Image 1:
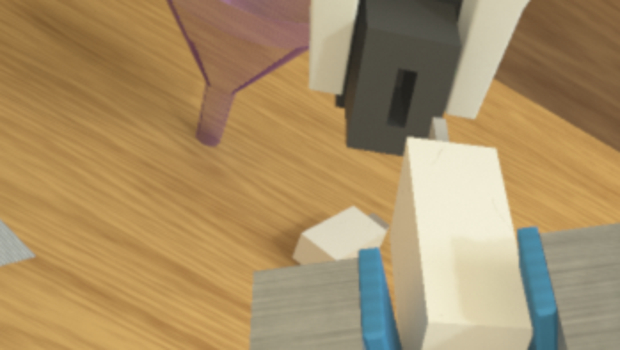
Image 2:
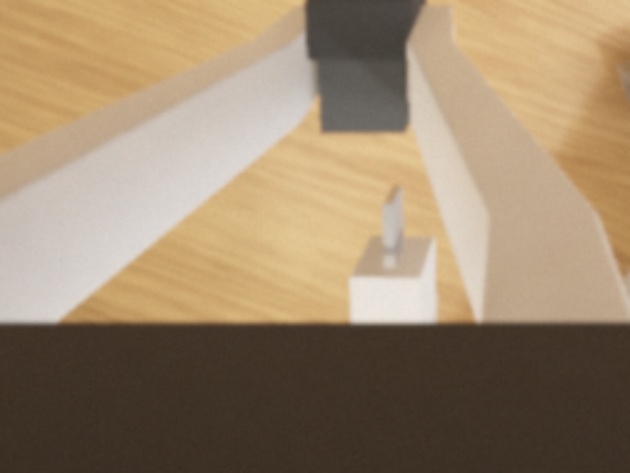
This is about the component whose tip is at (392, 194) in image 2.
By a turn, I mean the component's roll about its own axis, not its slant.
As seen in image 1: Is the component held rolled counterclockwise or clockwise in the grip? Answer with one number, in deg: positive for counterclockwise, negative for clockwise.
-17

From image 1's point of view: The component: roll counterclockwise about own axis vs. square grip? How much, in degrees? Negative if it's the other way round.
-17
